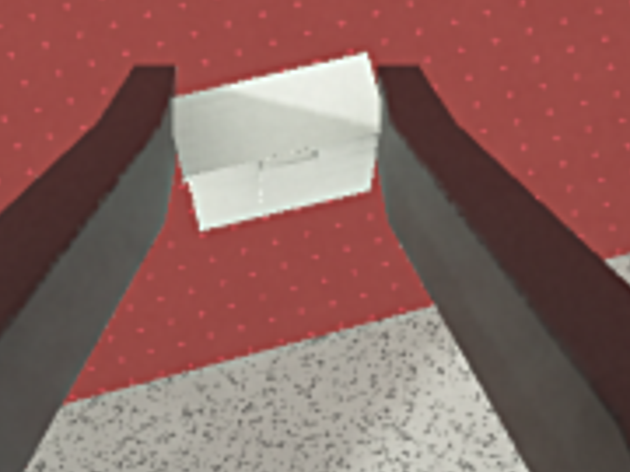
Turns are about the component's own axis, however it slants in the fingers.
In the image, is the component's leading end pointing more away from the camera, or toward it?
away
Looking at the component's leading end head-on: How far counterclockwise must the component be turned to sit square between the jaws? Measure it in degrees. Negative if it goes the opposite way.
14
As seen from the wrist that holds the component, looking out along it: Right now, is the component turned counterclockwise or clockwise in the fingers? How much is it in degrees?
counterclockwise, 14°
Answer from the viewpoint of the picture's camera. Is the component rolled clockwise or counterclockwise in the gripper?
counterclockwise
